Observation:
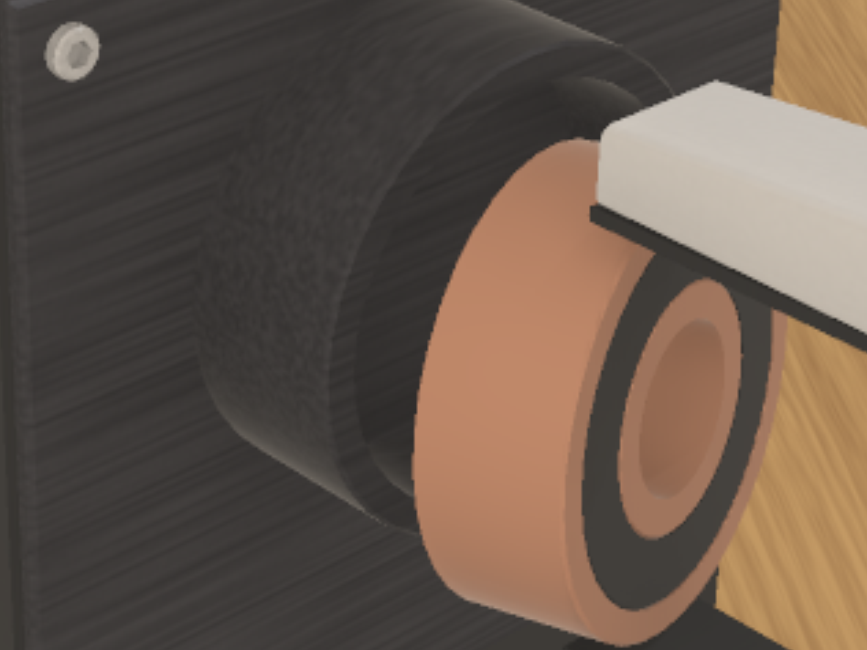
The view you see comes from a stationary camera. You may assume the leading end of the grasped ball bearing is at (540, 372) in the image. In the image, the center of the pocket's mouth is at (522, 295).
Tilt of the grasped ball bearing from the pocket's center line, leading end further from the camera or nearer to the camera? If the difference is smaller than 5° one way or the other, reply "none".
Nearer

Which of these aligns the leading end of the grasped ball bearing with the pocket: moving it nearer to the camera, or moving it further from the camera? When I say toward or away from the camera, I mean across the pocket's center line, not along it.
Further

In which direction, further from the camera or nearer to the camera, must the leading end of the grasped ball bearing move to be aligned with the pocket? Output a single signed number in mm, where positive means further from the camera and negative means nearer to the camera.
7

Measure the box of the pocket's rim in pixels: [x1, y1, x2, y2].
[355, 78, 675, 505]

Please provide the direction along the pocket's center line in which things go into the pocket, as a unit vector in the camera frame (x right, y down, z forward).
[-0.69, -0.35, 0.64]

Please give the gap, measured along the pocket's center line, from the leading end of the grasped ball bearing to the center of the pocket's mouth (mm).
11 mm

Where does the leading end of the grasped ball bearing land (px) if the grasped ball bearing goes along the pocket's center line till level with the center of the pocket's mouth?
(450, 324)

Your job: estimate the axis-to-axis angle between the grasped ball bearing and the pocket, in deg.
15°
